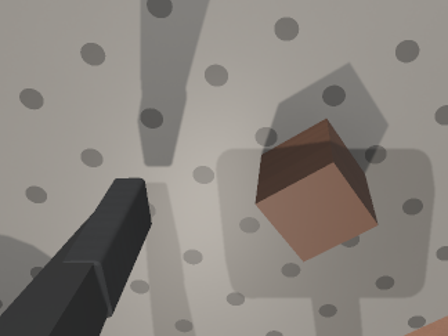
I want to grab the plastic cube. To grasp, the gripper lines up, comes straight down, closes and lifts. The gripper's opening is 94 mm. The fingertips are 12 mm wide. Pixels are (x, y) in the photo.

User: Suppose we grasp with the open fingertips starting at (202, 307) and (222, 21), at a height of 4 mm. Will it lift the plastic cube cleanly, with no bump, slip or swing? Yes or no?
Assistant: No
